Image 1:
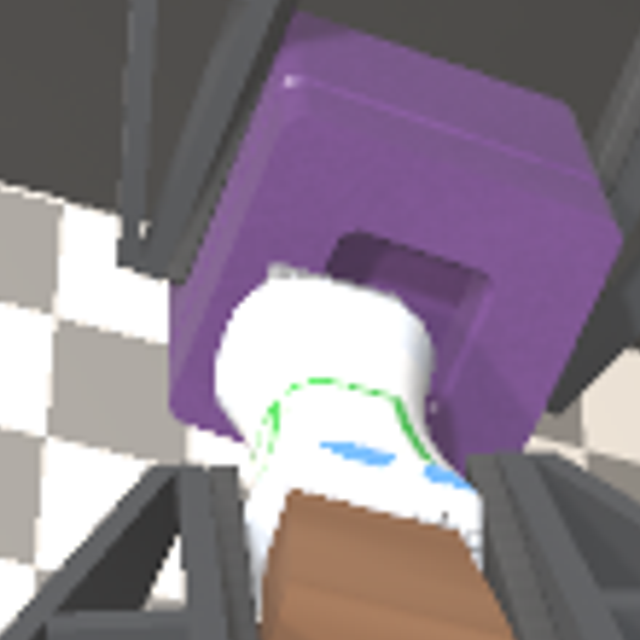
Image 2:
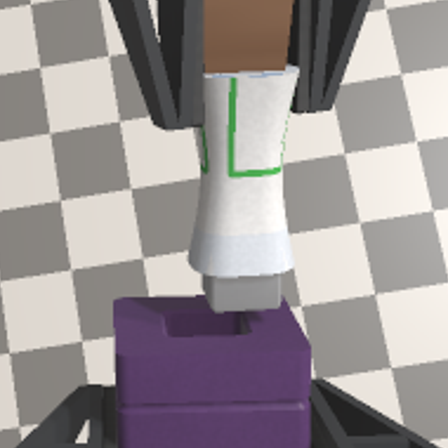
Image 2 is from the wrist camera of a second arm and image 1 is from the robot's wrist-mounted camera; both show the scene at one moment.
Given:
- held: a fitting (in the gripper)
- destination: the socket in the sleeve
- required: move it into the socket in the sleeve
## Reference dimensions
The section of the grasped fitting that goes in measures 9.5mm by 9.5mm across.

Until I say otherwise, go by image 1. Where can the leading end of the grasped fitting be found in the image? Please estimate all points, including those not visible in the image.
(317, 339)
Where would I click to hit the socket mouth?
(391, 323)
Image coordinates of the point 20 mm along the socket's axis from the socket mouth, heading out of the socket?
(416, 461)
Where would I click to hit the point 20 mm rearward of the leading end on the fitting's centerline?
(343, 460)
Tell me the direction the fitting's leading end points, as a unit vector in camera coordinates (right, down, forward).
[0.02, -0.29, 0.96]
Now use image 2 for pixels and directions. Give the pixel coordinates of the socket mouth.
(204, 321)
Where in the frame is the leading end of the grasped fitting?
(240, 298)
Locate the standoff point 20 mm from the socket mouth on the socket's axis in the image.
(203, 179)
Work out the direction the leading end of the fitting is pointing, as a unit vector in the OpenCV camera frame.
[0.04, 0.95, 0.31]
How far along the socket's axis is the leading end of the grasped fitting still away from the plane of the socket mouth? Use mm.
3 mm
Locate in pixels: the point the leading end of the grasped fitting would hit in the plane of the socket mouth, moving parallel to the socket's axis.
(240, 316)
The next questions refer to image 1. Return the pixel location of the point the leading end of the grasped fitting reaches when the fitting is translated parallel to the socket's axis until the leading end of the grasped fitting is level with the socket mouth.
(315, 322)
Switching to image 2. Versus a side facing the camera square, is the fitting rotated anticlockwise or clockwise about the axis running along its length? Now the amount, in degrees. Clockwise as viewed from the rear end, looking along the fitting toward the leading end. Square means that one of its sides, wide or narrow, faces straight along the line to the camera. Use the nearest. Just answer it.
11 deg anticlockwise
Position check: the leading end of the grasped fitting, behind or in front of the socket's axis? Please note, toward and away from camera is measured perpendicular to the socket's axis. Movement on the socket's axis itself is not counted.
behind
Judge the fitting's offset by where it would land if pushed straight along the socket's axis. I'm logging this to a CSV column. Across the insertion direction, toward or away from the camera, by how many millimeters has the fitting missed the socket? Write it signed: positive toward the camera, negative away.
-2
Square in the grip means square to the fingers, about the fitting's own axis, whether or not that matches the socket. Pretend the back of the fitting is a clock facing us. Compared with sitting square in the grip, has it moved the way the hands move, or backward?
It has moved the way the hands move, 18°.
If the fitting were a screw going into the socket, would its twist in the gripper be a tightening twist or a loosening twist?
It would be a tightening twist of 18 degrees.
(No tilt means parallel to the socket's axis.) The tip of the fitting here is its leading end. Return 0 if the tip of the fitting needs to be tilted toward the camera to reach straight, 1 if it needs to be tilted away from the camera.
0
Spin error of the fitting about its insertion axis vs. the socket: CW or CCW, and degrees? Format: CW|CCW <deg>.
CCW 4
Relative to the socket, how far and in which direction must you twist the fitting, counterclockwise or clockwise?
Twist it 4° clockwise.
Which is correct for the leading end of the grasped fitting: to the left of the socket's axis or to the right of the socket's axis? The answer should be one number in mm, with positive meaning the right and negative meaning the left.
5
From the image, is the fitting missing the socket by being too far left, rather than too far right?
No
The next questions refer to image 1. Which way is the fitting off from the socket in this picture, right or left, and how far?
Left, 5 mm
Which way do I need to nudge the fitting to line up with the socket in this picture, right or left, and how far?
Right, 5 mm
